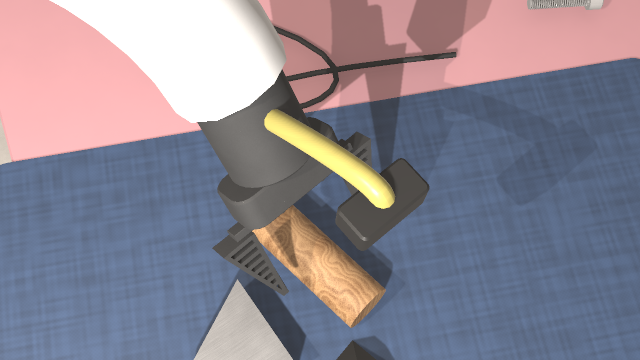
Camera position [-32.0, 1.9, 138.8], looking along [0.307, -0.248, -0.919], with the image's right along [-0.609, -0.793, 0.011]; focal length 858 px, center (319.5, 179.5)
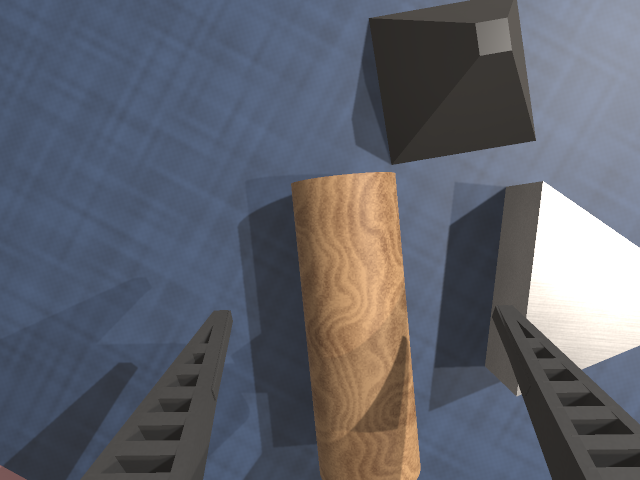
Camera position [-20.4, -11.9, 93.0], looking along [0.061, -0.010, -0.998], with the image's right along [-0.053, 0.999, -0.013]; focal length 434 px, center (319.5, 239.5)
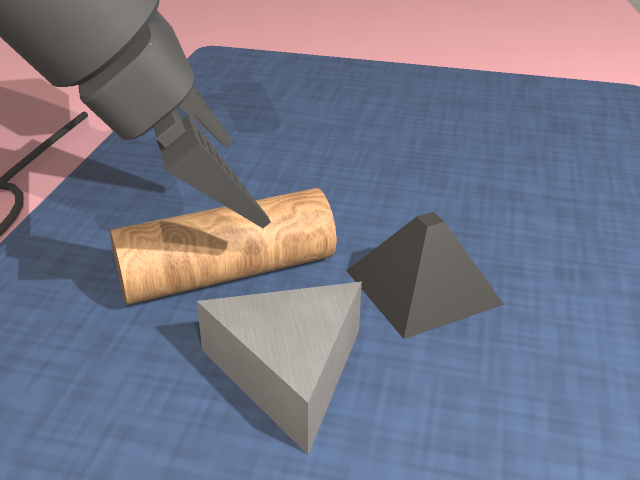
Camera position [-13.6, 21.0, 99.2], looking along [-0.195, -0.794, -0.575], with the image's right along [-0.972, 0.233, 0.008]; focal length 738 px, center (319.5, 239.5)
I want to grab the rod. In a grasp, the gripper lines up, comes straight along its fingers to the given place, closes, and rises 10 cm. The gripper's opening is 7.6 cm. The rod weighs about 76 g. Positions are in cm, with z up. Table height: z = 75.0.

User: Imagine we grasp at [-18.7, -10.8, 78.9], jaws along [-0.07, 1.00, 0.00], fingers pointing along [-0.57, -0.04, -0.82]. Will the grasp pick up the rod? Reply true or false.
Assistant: false
